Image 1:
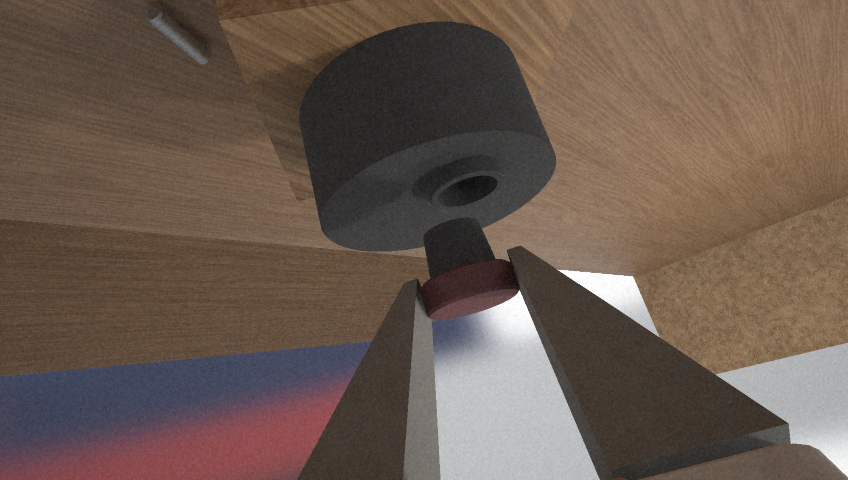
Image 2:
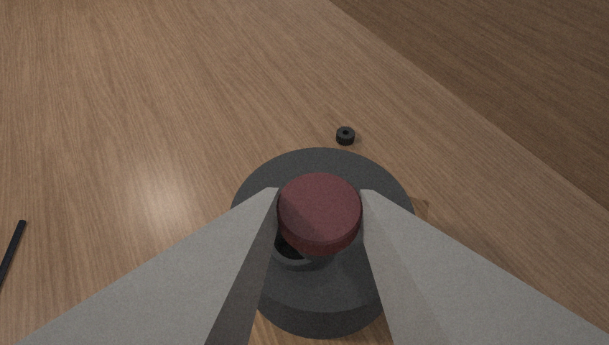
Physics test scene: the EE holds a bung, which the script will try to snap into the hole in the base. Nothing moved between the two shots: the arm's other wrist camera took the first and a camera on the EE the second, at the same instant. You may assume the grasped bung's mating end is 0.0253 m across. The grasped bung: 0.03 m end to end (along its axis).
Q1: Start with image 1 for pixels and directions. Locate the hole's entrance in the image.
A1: (467, 191)
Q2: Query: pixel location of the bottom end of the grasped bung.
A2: (451, 230)
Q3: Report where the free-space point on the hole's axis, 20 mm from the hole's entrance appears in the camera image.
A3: (482, 235)
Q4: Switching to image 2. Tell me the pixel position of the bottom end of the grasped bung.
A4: (317, 239)
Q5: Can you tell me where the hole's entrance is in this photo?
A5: (297, 237)
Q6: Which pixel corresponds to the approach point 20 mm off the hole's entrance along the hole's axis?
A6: (296, 217)
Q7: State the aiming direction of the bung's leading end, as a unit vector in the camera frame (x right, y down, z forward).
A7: [0.01, 0.63, 0.78]
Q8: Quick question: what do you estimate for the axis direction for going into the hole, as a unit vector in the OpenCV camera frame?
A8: [0.01, 0.63, 0.78]
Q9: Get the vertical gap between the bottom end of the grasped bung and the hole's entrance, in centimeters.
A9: 1.79
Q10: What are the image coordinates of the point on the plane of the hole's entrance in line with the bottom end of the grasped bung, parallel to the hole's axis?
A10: (317, 256)
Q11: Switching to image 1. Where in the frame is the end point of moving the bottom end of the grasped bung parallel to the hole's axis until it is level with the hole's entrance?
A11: (438, 190)
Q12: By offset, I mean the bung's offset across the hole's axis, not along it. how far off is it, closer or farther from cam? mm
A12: closer, 10.3 mm
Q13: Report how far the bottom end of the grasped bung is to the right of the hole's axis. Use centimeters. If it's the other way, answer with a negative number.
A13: -1.11
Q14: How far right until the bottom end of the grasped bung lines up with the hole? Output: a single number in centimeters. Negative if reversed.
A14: 1.11
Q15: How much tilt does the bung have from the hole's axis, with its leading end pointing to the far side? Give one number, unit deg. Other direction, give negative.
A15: 0
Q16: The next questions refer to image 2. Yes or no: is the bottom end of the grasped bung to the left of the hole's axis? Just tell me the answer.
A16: no
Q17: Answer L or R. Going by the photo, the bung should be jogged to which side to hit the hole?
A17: L
